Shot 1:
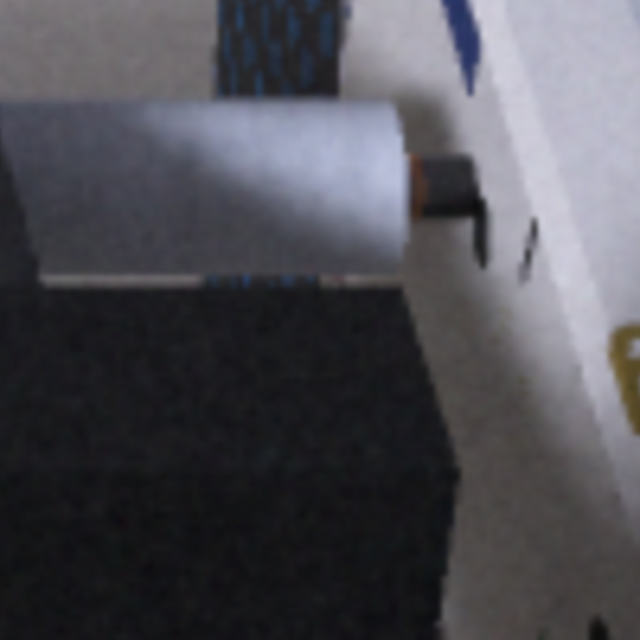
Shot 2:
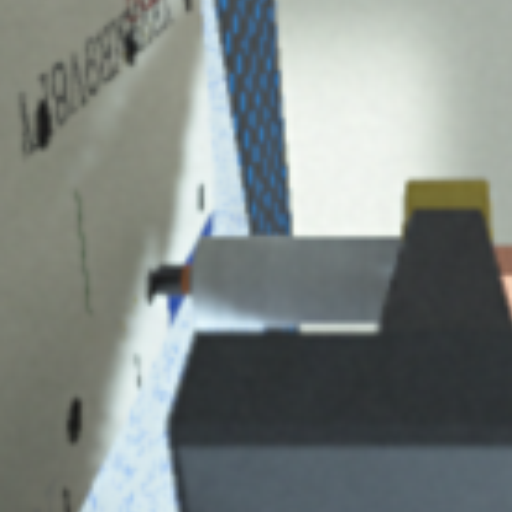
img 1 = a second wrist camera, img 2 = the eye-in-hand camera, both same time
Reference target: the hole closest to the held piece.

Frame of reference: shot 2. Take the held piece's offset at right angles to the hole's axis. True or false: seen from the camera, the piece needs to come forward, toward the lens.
True
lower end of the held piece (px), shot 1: (470, 187)
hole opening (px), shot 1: (481, 230)
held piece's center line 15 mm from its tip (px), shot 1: (254, 187)
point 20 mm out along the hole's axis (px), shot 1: (188, 230)
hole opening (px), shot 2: (151, 286)
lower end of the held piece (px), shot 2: (158, 280)
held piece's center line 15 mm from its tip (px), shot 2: (268, 280)
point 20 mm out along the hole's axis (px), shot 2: (301, 286)
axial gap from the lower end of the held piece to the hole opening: 0 mm
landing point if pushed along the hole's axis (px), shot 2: (157, 280)
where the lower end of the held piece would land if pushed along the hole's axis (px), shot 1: (473, 187)
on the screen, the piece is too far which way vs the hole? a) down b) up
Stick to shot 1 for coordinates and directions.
b
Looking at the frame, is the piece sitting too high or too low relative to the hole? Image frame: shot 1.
Too high
